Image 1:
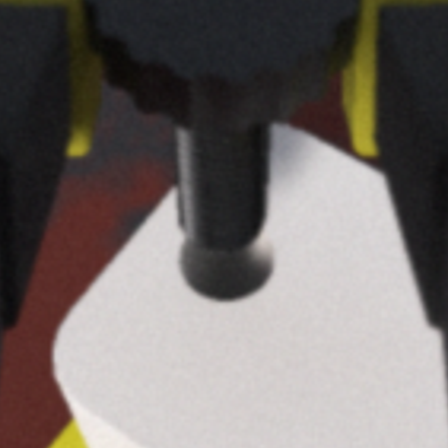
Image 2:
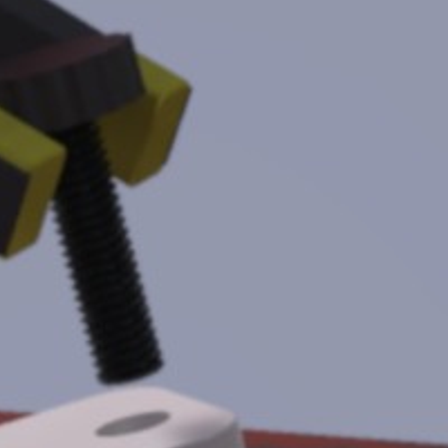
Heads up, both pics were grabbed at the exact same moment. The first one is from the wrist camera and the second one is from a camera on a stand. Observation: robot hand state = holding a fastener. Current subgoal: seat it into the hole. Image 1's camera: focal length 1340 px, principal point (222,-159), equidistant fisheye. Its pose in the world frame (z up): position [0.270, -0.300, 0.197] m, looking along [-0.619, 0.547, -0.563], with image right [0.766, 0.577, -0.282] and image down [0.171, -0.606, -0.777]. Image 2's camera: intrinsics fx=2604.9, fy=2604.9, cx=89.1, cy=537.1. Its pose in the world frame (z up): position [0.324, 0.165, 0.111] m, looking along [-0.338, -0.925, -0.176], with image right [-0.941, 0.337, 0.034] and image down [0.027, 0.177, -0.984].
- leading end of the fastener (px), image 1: (222,217)
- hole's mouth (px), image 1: (227,258)
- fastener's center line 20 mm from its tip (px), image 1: (222,138)
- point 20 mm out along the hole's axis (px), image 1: (218,187)
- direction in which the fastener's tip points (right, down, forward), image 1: [0.00, 0.70, 0.72]
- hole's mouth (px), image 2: (133,423)
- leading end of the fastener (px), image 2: (131,374)
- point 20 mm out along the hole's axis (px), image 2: (105,308)
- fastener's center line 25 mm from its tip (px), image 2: (92,230)
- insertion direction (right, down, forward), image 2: [0.23, 0.94, 0.26]
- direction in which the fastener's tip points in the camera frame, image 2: [0.26, 0.92, 0.30]
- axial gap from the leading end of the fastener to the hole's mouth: 8.5 mm
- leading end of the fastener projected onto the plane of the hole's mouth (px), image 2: (143,422)
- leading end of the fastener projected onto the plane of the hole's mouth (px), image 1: (225,246)
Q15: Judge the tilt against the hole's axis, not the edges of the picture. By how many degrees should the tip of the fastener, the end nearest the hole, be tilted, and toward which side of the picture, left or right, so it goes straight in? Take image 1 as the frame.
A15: 3° to the right
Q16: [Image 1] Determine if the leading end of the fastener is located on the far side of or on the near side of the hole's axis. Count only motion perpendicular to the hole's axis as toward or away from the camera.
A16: far side
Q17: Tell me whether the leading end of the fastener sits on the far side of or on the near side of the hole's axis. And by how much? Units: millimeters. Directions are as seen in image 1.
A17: 1.9 mm to the far side
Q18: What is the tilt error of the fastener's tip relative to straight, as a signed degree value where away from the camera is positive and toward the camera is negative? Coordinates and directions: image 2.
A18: +3°
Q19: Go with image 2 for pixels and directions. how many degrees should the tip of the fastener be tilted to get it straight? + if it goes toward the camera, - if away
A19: +3°
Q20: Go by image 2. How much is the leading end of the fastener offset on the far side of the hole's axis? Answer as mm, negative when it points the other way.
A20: -1.0
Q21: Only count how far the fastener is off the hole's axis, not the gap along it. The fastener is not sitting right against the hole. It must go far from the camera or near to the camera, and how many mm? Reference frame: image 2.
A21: Far from the camera, by 1.0 mm.
